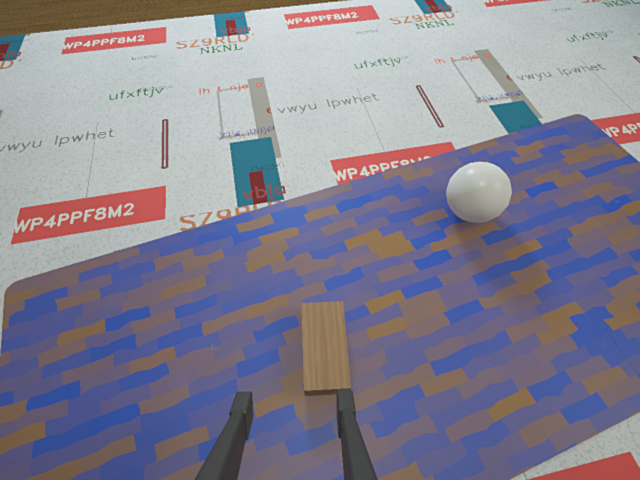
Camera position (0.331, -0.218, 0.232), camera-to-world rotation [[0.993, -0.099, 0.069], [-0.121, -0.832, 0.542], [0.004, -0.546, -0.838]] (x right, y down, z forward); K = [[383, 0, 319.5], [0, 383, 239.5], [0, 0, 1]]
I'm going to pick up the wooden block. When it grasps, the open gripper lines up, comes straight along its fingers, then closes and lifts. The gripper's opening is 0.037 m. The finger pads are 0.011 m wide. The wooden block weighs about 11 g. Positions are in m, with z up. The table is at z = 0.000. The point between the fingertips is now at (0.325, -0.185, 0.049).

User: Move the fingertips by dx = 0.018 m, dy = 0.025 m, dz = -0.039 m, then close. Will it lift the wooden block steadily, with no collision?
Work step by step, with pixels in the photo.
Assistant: Open fingertips: (292, 366) and (357, 365)
Their height above the table: 0.010 m
Way in: clear.
The fingers overlap it by 0.012 m from their tips.
Width at the pads: 0.025 m
Once gripped, the pads press on it head-on.
Weight: about 11 g
Center of mass: (324, 346)
The pads can hold that.
Answer: Yes
